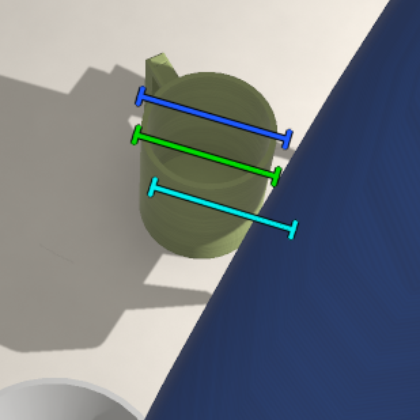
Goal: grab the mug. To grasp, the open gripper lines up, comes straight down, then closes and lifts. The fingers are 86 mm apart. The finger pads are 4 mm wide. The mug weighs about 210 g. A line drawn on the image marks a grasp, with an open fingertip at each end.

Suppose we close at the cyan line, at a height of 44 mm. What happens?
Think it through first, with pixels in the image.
Open fingertips: [152, 186] and [293, 229]
Way in: a finger hits the mug at [152, 149].
Answer: A finger hits the mug on the way in.
